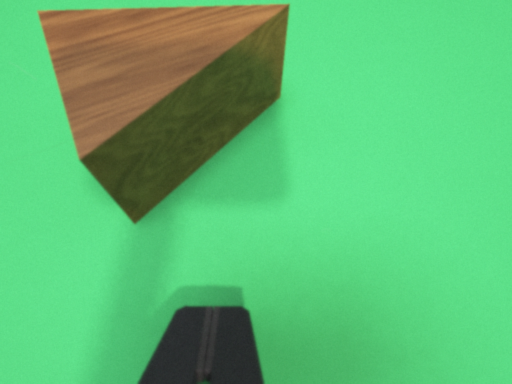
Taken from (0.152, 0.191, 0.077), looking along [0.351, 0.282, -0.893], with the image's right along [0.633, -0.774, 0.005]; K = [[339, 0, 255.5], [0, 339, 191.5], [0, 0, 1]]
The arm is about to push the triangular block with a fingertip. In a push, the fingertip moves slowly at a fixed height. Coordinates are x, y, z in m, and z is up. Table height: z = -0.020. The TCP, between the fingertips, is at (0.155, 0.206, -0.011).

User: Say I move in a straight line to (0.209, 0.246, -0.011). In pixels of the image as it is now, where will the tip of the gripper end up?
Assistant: (237, 100)

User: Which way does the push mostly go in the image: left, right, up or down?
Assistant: up

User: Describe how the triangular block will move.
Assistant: It slides, and turns counterclockwise by about 20° (seen from above).

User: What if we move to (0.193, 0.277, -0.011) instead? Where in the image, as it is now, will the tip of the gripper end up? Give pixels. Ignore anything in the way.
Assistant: (137, 82)

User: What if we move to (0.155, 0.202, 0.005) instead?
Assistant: (221, 314)

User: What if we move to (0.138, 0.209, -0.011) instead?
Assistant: (155, 361)
